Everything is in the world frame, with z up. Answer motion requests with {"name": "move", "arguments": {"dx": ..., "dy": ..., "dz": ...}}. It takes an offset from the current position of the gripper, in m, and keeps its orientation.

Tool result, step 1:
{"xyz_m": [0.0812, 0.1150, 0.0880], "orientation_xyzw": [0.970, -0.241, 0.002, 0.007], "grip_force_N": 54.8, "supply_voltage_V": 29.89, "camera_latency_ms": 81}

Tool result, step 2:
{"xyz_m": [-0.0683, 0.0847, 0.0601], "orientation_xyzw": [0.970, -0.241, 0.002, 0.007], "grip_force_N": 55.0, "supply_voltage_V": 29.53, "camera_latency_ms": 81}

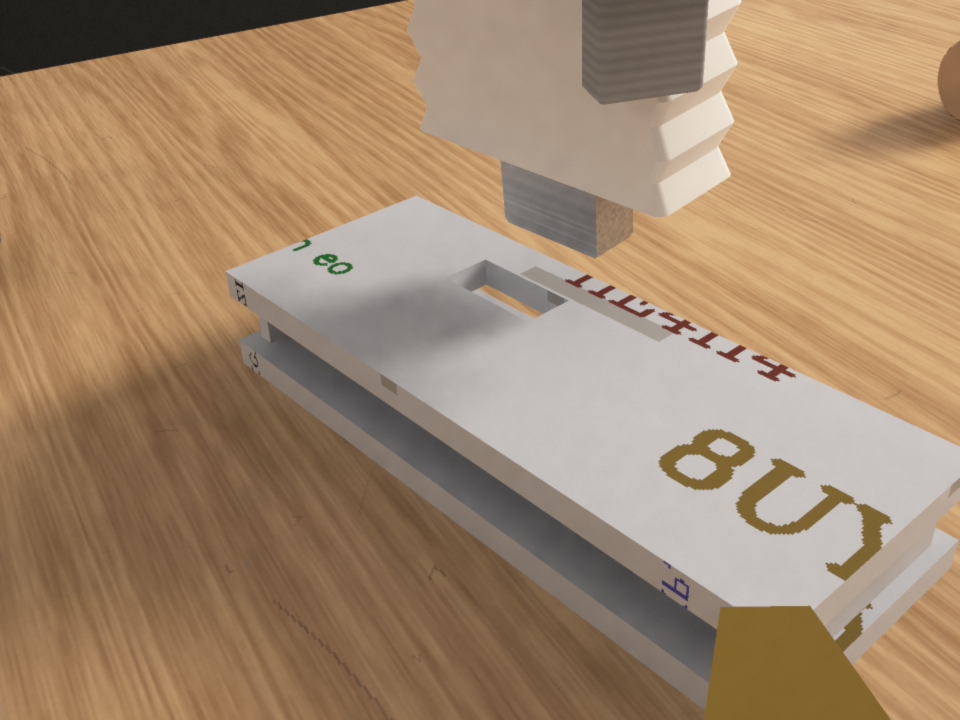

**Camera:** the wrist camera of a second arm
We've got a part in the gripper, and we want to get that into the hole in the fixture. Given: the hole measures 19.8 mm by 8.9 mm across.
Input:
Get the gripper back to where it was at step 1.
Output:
{"name": "move", "arguments": {"dx": 0.1495, "dy": 0.0303, "dz": 0.0279}}
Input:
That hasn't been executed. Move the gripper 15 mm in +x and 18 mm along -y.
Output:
{"name": "move", "arguments": {"dx": 0.0150, "dy": -0.0180, "dz": 0.0000}}
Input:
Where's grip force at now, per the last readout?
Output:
55.0 N
